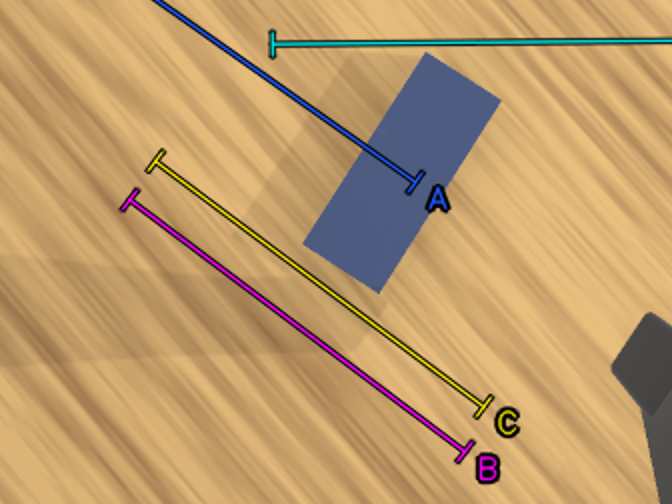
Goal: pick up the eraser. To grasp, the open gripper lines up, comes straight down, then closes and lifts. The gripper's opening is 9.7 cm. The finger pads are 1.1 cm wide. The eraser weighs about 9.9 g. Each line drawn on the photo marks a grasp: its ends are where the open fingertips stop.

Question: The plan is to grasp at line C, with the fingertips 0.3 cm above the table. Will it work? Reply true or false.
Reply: false
